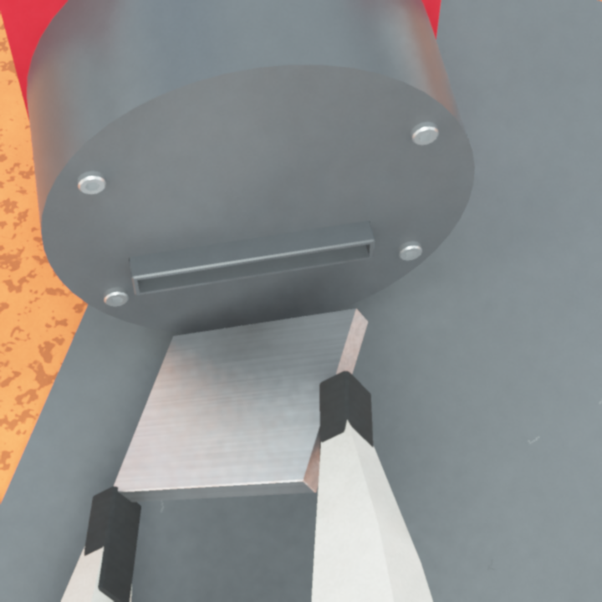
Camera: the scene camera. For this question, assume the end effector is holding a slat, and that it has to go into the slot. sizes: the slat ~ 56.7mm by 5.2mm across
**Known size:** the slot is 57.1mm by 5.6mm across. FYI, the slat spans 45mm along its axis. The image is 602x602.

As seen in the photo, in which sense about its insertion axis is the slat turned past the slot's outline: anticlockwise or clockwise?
anticlockwise
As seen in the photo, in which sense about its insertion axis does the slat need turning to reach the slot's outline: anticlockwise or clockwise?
clockwise
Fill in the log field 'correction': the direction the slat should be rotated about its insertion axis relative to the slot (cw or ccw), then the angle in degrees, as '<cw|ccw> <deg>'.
cw 35
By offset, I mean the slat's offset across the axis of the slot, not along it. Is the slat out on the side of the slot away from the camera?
Yes
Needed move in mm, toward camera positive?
6.4 mm
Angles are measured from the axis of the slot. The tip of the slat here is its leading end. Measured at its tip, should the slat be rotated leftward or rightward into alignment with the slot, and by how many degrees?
Leftward, 26°
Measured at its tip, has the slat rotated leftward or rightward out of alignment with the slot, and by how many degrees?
Rightward, 26°
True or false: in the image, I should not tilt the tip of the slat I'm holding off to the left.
False
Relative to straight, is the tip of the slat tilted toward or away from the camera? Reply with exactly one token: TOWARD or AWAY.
AWAY
